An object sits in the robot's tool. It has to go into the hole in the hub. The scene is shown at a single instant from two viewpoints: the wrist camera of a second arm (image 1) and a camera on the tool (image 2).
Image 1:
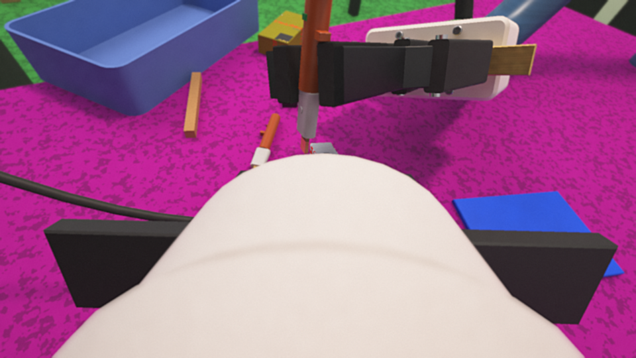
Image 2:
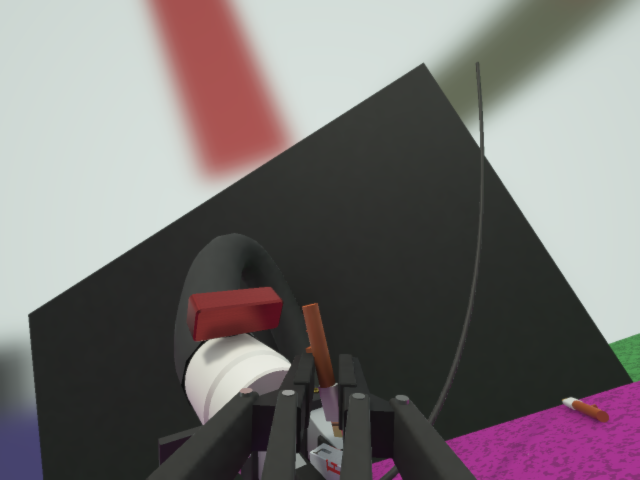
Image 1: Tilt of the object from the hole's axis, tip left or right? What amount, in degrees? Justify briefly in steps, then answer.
Tip at (304, 150)
30 mm back along its center line: (311, 71)
If it were straight, that would be at (304, 69)
The difference has a component of 7.6 px right
At about 2.99 px/mm, that's 7.6 / 2.99 = 2.5 mm
Its rear end leans asin(2.5 / 30) = 5° that way, so its tip points left
Answer: 5° left

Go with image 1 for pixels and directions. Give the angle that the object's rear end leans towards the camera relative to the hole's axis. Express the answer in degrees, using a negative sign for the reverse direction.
+7

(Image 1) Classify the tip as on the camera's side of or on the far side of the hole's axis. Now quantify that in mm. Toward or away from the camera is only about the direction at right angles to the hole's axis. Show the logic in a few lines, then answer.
Image 1: tip at (304, 150), hole at (327, 155)
Image 2: tip at (339, 436), hole at (326, 451)
Let g be the gap along the axis, d the offset away from image 1's camera, and s the offset to the right in image 1
s ≈ -9.3 mm
In image 1 it looks 1.3 mm out along the axis: 0.92 g + 0.4 d + 0.02 s = 1.3
In image 2 it looks 5.5 mm out along the axis: 0.88 g - 0.4 d - 0.25 s = 5.5
Solving: g = 2.6 mm, d = -2.2 mm
Answer: 2.2 mm to the camera's side

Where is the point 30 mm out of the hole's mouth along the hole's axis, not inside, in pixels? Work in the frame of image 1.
(331, 76)

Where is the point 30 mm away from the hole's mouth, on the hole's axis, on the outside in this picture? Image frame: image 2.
(320, 384)

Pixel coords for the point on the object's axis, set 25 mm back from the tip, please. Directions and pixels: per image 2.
(327, 383)

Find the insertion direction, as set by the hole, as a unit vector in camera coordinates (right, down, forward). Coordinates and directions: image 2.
[0.09, 0.99, -0.06]

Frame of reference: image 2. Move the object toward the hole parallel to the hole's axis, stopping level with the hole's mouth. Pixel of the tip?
(339, 441)

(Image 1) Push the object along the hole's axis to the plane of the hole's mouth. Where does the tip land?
(304, 156)

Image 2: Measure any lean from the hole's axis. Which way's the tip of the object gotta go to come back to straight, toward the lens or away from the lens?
Away

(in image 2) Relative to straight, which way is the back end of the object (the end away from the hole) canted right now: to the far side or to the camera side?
Far side
